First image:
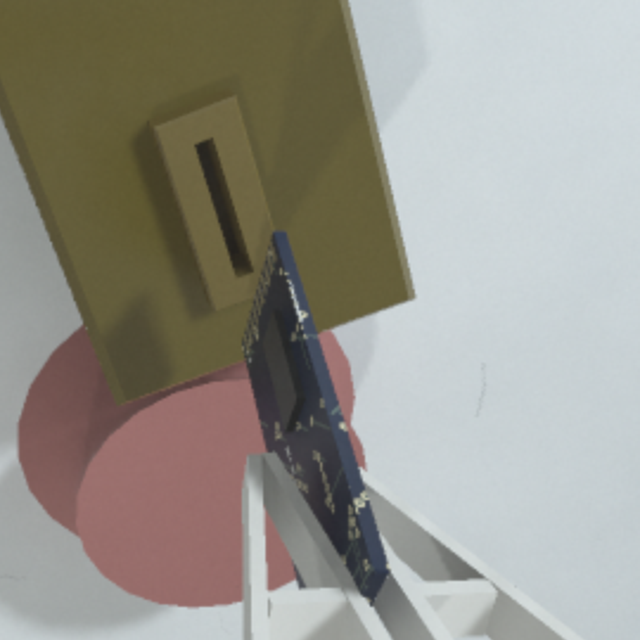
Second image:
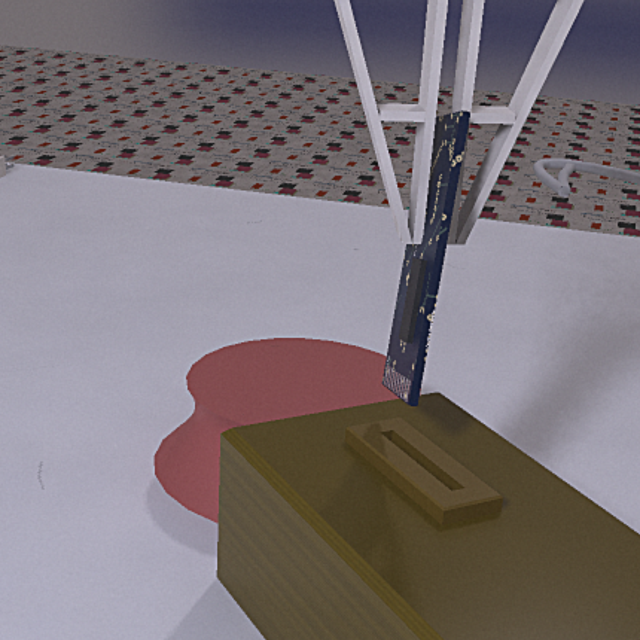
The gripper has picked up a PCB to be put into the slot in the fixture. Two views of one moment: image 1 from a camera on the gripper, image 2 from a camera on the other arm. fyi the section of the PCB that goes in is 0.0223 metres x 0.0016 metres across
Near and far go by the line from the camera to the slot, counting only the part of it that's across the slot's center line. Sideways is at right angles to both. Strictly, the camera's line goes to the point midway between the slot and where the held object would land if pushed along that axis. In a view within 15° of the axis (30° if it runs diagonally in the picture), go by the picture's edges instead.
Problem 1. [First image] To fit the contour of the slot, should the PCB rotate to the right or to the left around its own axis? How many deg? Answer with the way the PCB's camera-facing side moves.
left, 21°
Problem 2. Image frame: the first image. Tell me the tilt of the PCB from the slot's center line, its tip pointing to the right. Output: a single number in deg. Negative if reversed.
15
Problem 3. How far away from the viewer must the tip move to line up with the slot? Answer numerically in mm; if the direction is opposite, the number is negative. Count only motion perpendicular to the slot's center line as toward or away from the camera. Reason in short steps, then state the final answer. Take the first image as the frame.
The first image: tip at [262, 289], slot at [225, 210]
The second image: tip at [398, 395], slot at [420, 459]
Let g be the gap along the axis, d the offset away from the first image's camera, and s the offset to the right in the first image
s ≈ -2.5 mm
In the first image it looks 11.7 mm out along the axis: 0.55 g + 0.84 d + 0.01 s = 11.7
In the second image it looks 10.8 mm out along the axis: 0.89 g + 0.28 d - 0.36 s = 10.8
Solving: g = 8.5 mm, d = 8.4 mm
So: -8.4
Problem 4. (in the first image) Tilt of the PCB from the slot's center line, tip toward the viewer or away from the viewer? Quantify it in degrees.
toward, 7°
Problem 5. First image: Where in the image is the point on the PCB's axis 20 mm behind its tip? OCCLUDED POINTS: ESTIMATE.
[293, 404]
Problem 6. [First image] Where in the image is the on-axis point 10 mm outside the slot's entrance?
[250, 243]
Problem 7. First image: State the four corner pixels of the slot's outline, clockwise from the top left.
[194, 144], [212, 137], [254, 272], [236, 278]
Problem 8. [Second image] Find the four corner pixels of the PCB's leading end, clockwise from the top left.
[381, 384], [389, 385], [417, 407], [408, 405]
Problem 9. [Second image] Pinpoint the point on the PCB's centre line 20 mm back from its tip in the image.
[418, 283]
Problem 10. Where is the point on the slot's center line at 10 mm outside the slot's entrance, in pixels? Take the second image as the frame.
[426, 407]
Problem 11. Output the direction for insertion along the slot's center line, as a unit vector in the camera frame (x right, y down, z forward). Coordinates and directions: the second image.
[-0.04, 0.90, 0.44]
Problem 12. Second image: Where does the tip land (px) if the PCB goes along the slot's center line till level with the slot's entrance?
[394, 437]
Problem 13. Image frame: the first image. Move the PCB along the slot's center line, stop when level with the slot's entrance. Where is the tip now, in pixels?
[240, 259]
